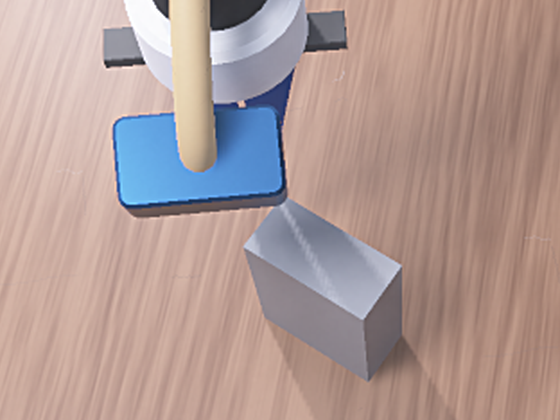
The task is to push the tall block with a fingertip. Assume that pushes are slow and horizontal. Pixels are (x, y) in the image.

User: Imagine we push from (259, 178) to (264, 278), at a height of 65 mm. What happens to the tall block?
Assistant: It slides, and turns counterclockwise by about 20° (seen from above).

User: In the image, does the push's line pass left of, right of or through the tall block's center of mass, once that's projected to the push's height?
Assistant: Left of it

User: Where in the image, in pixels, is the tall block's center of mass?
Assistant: (328, 293)

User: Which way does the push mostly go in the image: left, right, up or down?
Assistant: down
